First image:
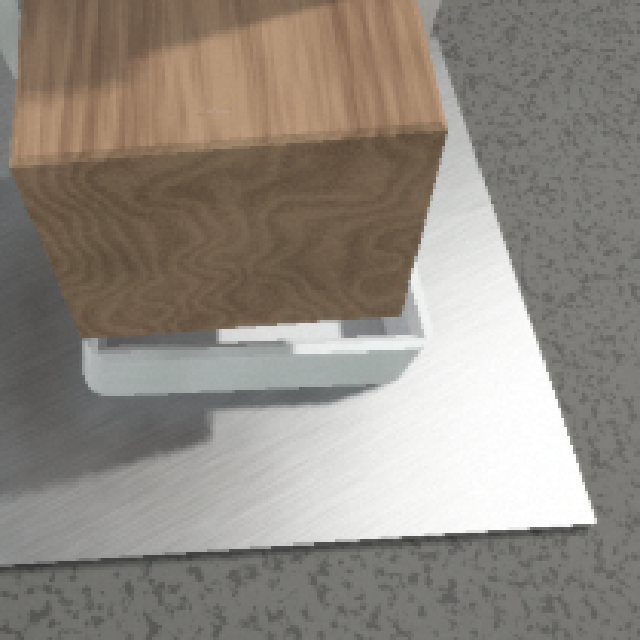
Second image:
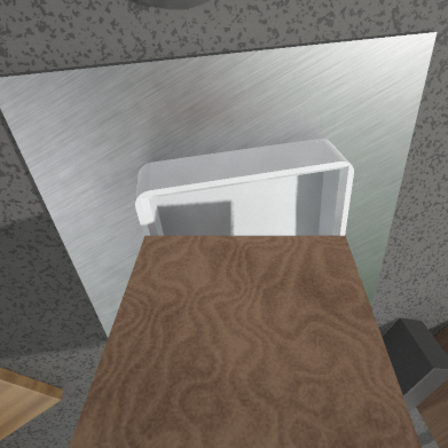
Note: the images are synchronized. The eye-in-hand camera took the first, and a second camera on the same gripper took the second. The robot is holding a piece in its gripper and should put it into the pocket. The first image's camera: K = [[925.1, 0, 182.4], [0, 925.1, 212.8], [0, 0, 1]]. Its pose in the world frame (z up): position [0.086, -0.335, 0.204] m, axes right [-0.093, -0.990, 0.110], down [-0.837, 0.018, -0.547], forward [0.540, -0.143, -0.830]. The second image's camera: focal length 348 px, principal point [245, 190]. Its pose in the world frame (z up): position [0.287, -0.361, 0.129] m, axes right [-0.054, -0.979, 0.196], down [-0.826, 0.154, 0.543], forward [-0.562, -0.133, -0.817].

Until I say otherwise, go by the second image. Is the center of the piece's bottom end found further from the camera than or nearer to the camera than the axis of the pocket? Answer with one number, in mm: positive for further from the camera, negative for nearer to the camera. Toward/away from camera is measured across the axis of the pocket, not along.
5.2

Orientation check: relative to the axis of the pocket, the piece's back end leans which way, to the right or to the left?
left

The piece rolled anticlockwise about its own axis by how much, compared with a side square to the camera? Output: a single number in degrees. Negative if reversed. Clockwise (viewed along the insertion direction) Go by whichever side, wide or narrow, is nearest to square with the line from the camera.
0

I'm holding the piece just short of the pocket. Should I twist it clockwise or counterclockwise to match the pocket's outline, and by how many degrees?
Counterclockwise, 3 degrees.
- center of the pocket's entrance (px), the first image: [244, 206]
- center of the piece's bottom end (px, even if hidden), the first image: [229, 197]
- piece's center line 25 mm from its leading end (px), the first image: [223, 120]
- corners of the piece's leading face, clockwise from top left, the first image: [91, 100], [352, 78], [395, 314], [87, 336]
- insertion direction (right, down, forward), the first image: [-0.11, 0.55, 0.83]
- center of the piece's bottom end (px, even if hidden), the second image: [245, 298]
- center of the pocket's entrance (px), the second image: [253, 257]
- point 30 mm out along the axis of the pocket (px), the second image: [275, 328]
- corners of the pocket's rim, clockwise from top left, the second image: [148, 202], [342, 171], [327, 296], [180, 327]
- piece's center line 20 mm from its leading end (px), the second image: [245, 353]
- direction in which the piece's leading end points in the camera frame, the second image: [0.00, -0.56, 0.83]
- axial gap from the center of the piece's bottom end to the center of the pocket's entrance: 12.4 mm
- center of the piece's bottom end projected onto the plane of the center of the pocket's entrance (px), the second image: [238, 272]
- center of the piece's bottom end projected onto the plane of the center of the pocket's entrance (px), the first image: [221, 230]
